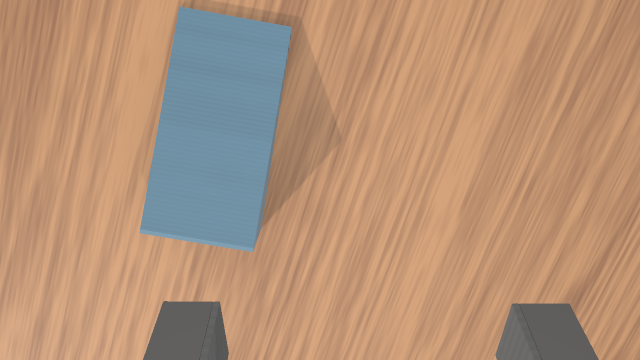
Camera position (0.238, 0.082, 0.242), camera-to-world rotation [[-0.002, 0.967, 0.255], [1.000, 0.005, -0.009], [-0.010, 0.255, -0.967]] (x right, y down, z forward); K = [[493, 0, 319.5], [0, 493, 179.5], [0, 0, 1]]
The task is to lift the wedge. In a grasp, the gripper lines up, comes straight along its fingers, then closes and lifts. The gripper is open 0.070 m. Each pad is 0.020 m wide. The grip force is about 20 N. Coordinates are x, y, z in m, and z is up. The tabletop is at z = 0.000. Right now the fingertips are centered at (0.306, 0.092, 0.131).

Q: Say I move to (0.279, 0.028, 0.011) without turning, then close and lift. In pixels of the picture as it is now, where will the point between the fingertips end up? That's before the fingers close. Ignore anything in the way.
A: (211, 139)

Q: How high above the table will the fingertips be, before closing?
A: 0.011 m

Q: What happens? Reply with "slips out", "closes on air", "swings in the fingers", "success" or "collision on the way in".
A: success

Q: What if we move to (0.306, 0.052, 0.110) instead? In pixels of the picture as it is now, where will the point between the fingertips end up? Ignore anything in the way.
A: (223, 287)

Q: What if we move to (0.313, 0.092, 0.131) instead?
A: (362, 353)

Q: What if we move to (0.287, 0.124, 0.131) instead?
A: (497, 262)
